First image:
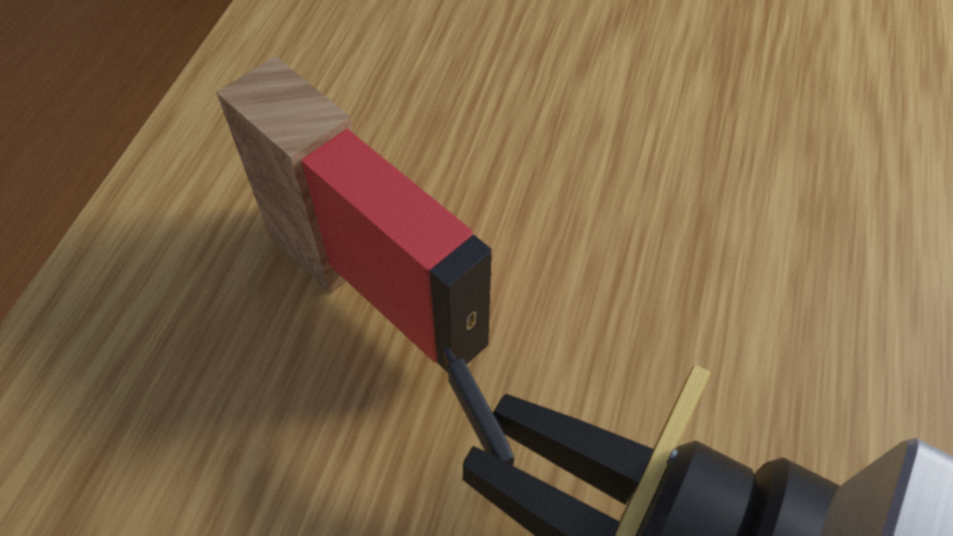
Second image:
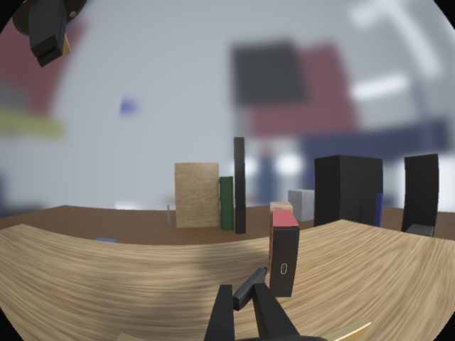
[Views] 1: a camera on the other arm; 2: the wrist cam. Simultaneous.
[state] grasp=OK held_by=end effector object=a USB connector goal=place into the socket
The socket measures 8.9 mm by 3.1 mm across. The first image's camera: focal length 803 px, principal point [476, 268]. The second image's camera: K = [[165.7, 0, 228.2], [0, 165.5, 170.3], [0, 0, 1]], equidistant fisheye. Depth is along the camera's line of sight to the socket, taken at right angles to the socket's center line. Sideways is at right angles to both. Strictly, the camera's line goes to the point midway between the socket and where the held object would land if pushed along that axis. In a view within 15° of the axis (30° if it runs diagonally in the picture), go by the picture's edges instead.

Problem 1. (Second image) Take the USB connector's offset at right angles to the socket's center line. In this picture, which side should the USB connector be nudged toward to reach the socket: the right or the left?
It should be nudged toward the right.
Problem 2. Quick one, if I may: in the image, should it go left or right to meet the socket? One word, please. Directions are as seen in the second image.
right
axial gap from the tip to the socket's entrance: 2.6 mm
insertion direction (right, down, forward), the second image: [0.25, 0.04, 0.97]
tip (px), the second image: [265, 271]
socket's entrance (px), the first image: [471, 320]
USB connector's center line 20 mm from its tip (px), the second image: [254, 284]
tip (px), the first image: [446, 352]
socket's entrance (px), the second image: [283, 268]
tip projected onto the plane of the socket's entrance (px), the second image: [265, 269]
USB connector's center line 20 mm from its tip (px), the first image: [472, 401]
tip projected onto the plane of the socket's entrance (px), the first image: [441, 348]
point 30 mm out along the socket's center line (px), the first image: [534, 376]
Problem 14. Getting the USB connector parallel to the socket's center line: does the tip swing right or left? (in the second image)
left
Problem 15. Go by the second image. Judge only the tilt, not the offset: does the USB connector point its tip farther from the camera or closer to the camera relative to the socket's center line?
farther
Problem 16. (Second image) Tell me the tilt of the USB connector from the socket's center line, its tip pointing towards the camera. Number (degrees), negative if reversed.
-2.2
